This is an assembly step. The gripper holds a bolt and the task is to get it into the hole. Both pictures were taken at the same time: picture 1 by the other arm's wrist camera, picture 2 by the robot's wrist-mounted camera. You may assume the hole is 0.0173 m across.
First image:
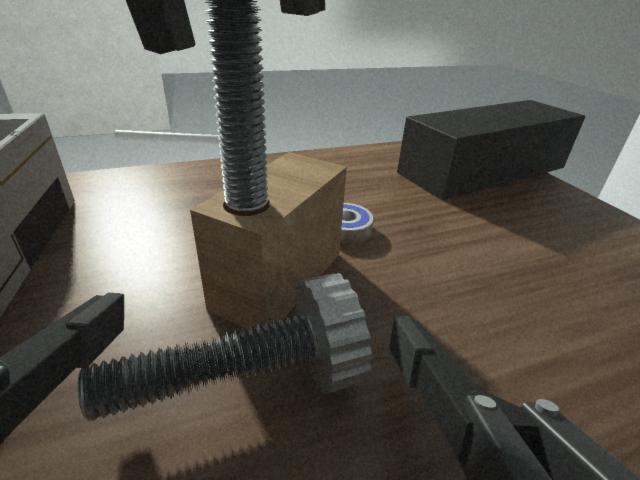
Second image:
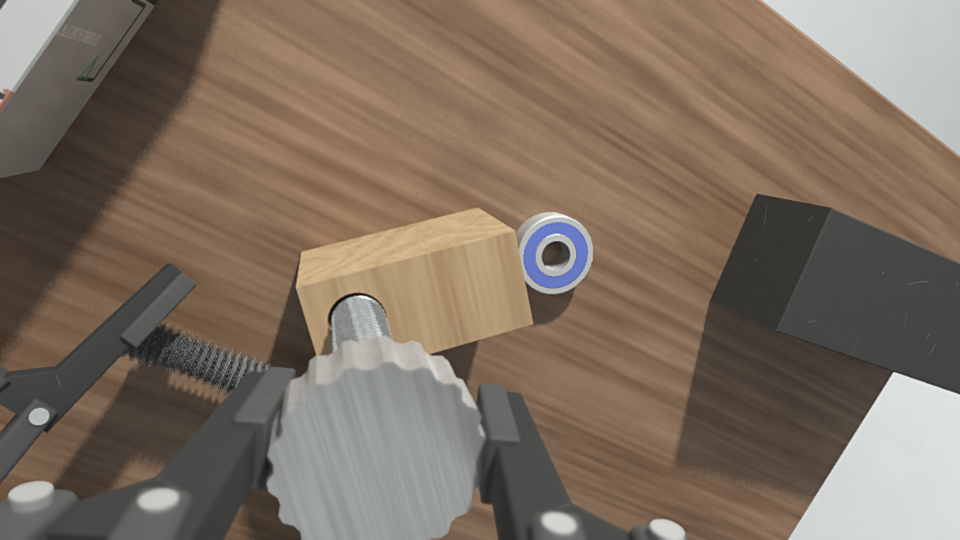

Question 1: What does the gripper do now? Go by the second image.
It's lined up and straight, so push it straight in.
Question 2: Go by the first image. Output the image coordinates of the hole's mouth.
[246, 204]
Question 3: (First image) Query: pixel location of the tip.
[246, 201]
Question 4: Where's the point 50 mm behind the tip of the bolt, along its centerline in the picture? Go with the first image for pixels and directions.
[236, 53]
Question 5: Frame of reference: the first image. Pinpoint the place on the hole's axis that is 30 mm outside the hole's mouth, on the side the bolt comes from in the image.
[241, 123]
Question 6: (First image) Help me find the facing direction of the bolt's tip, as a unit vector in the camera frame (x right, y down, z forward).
[-0.04, 0.83, 0.56]
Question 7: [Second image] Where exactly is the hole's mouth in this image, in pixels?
[357, 320]
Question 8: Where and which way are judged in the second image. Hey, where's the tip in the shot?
[358, 320]
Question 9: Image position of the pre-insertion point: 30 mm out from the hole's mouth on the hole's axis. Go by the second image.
[363, 357]
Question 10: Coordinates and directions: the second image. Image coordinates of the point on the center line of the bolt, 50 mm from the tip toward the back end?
[369, 391]
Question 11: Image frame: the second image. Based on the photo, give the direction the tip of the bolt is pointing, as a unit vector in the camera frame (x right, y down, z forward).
[-0.23, -0.24, 0.94]
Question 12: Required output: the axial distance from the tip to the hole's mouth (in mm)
0.8 mm
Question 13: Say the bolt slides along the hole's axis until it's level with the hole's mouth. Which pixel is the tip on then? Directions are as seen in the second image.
[358, 319]
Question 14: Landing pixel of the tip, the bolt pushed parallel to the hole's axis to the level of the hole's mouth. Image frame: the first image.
[247, 203]
